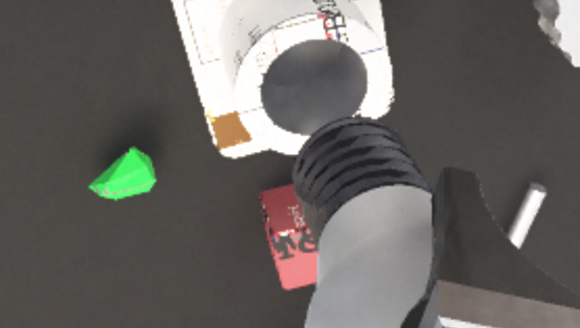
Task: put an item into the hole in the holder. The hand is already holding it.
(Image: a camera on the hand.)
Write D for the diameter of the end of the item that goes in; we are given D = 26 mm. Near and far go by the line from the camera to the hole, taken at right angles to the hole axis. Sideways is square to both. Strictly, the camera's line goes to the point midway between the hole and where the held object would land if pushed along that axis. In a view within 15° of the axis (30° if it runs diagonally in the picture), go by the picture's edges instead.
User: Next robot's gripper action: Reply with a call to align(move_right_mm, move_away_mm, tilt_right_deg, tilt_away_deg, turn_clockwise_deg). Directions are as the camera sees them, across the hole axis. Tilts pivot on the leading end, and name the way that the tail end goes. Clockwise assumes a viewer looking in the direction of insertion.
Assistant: align(0.5, 0.3, 0, 0, 0)

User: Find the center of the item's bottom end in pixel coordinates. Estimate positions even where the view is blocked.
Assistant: [348, 164]

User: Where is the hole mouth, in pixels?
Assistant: [315, 88]

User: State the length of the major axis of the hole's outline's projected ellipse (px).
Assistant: 111 px

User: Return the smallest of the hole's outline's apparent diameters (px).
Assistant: 93 px

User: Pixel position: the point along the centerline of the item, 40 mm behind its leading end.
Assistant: [406, 289]

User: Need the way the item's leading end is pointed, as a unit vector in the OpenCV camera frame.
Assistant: [-0.25, -0.58, 0.77]

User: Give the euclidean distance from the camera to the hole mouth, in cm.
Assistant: 21.0 cm

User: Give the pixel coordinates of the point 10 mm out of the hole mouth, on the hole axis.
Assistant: [324, 108]

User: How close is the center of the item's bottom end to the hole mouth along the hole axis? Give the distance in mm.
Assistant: 34 mm

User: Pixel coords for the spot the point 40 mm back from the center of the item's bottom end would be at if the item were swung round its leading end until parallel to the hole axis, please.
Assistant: [406, 289]
